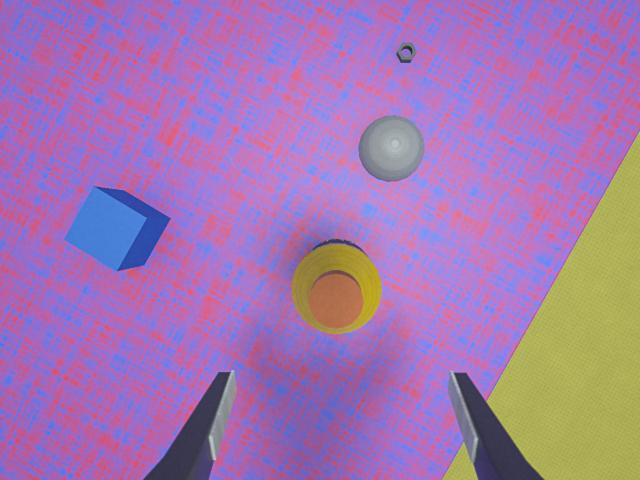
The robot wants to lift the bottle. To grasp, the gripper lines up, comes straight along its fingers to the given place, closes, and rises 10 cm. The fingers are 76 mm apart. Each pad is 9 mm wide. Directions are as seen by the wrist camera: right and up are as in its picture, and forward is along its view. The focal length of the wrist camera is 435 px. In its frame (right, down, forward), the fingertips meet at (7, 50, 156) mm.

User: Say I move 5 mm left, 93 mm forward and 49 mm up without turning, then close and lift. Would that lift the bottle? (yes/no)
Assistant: no
